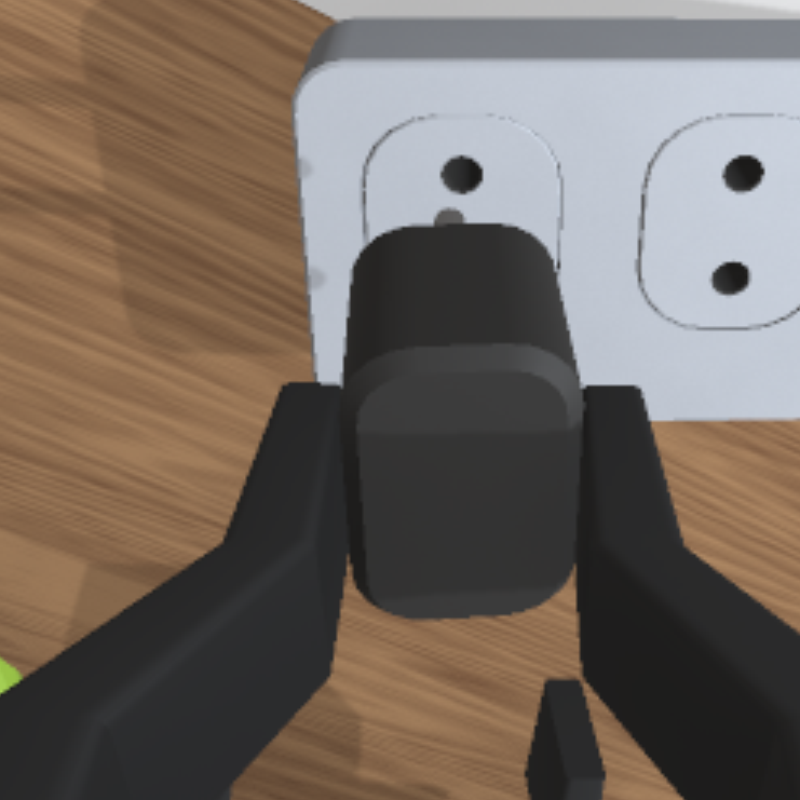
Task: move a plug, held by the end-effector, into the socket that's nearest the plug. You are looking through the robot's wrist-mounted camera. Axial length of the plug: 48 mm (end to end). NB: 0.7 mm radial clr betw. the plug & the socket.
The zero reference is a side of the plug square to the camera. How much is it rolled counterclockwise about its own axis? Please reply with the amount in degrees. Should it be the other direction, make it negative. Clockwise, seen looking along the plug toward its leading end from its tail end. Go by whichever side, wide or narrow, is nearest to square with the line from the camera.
-2.1

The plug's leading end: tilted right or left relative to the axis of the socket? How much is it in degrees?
Left, 2.7°

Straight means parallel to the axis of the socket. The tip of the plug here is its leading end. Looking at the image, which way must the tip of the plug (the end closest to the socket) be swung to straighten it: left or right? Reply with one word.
right

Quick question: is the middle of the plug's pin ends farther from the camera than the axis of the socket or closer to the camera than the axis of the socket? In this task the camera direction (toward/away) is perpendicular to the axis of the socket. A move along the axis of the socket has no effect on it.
Farther

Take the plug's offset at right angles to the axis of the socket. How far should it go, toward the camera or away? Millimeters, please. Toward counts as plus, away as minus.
+1.0 mm

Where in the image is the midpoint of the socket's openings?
(462, 229)

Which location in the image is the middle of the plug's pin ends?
(450, 275)

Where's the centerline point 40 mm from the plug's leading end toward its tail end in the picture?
(461, 456)

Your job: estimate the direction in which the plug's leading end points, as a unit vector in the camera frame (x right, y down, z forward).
[-0.09, -0.47, 0.88]

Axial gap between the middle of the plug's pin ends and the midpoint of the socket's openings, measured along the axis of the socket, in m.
0.0130 m

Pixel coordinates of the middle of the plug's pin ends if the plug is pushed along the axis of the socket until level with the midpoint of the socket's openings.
(451, 234)

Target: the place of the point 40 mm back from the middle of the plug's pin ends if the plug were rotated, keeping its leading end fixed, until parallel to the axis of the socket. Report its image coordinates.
(445, 449)
